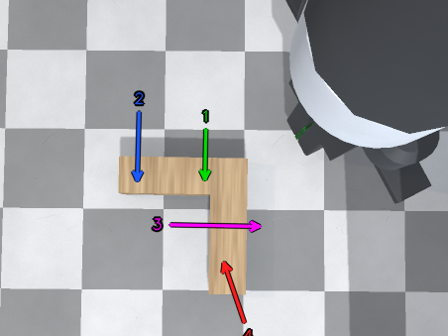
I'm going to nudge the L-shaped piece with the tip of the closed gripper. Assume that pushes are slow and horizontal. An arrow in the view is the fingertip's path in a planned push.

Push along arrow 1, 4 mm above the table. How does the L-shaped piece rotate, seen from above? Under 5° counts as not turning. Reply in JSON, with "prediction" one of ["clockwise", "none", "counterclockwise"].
{"prediction": "none"}
